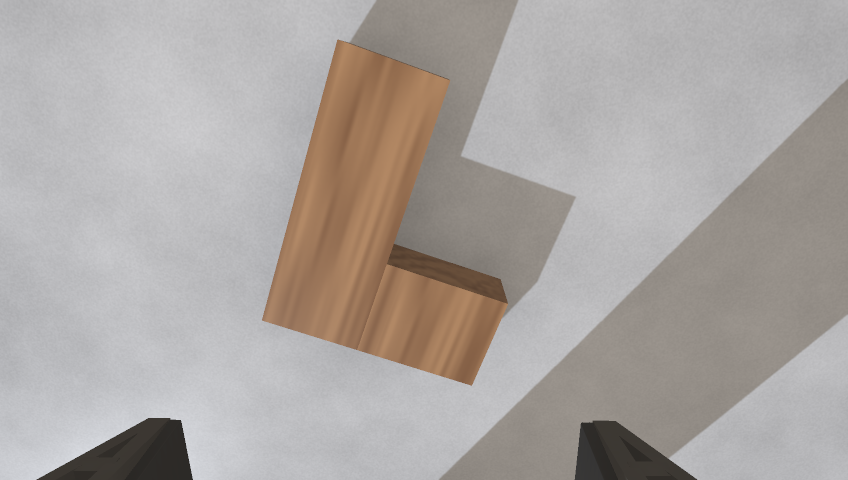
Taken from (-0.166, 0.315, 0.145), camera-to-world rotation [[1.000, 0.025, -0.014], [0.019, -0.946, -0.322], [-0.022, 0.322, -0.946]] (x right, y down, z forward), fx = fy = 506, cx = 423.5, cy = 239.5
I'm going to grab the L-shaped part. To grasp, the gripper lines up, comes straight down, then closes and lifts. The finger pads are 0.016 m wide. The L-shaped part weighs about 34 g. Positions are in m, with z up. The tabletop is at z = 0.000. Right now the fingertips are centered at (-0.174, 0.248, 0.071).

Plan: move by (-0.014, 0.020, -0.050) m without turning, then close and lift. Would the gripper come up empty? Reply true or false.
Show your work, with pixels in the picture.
Open fingertips: (216, 253) and (482, 253)
Their height above the table: 0.021 m
Way in: clear.
Between the pads: nothing. They close 0.004 m short of it.
Answer: true

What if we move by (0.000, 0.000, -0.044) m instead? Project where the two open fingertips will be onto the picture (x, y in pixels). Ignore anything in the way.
(266, 335) and (531, 335)

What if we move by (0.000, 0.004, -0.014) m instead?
(218, 390) and (560, 392)
